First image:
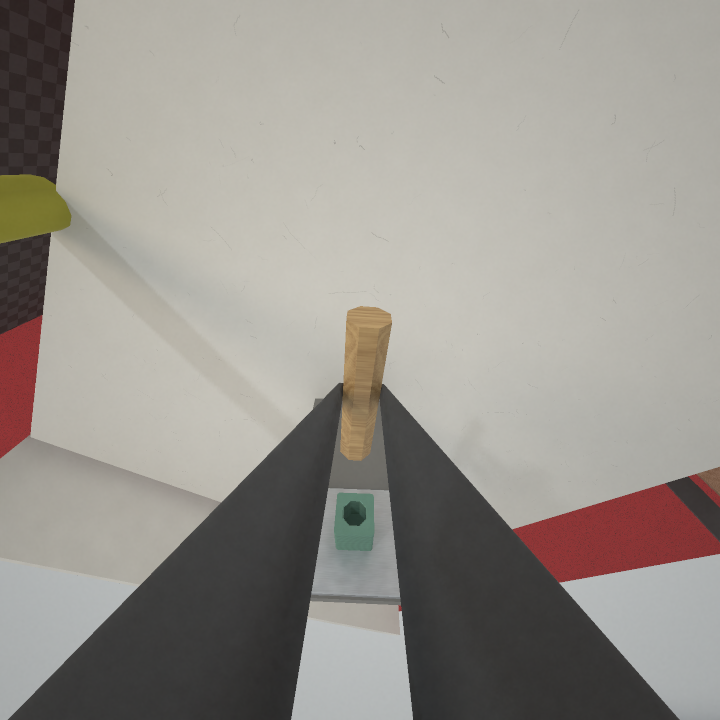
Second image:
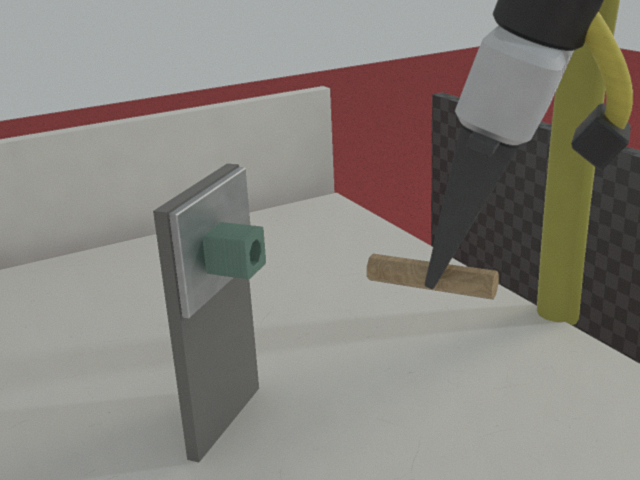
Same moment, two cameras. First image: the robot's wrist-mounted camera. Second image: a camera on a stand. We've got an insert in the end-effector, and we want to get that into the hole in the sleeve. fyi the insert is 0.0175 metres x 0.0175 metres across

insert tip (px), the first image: (355, 446)
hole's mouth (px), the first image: (354, 512)
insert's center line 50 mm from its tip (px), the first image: (361, 385)
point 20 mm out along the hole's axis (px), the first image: (354, 501)
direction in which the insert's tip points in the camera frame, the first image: [-0.07, 0.79, 0.61]
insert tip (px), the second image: (371, 266)
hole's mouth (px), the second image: (255, 252)
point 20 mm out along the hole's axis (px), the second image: (280, 255)
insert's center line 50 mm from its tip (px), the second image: (440, 277)
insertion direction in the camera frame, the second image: [-0.93, -0.11, 0.36]
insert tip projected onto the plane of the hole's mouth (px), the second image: (255, 252)
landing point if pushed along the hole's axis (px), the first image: (354, 512)
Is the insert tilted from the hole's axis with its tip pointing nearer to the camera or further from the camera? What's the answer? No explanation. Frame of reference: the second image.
further
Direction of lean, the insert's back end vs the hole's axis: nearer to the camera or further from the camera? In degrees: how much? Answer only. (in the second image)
nearer, 2.9°
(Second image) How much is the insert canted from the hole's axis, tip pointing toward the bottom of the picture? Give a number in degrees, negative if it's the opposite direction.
-1.4
